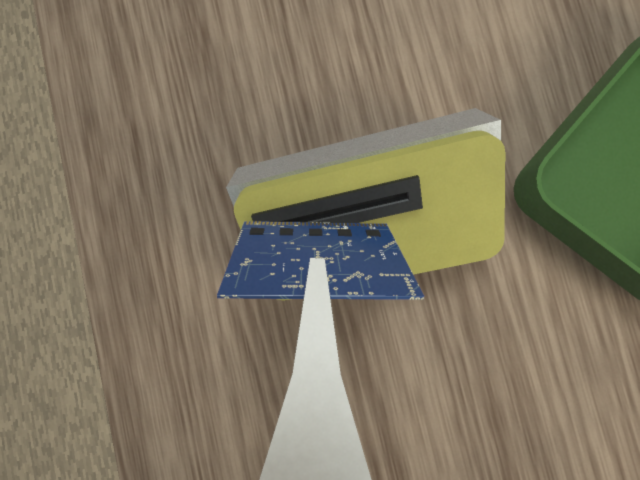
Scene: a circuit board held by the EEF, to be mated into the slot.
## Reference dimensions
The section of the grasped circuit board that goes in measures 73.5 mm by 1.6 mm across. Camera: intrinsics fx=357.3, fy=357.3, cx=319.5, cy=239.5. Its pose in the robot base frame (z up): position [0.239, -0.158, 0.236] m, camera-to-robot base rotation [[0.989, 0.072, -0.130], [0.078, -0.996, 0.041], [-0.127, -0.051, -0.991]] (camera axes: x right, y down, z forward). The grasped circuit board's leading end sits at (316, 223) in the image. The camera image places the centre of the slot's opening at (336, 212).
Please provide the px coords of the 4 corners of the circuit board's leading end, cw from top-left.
(247, 221), (383, 223), (383, 226), (247, 224)

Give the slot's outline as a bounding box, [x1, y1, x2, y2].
[267, 193, 407, 230]

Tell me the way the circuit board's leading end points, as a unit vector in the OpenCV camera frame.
[-0.04, -0.44, 0.90]

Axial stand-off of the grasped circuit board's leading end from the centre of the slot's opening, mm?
7.9 mm

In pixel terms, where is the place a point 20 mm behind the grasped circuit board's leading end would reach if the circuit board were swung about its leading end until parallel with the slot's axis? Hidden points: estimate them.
(316, 243)

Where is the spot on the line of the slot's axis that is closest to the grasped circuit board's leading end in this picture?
(337, 219)

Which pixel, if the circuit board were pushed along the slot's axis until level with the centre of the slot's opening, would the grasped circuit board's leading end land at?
(316, 216)

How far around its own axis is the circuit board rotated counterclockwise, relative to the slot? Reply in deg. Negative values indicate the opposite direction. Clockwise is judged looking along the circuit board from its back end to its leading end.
-16

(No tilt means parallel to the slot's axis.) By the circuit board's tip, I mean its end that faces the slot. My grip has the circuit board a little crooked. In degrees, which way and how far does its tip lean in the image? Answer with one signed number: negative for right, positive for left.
2°

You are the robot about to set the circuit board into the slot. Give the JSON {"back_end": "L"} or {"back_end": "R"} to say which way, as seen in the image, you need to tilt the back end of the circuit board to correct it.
{"back_end": "L"}

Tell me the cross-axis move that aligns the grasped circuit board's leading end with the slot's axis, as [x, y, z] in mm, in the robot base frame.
[10.8, 3.1, -0.1]

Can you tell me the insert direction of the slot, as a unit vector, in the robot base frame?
[-0.16, 0.53, -0.83]

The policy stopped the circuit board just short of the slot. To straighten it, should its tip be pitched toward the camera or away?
Its tip should be pitched toward the camera.

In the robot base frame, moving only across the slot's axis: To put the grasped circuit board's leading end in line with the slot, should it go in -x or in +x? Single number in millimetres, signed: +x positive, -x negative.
10.8

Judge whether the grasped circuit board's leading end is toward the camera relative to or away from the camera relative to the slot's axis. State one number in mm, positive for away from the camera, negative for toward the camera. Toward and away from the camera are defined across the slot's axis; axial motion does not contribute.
1.9
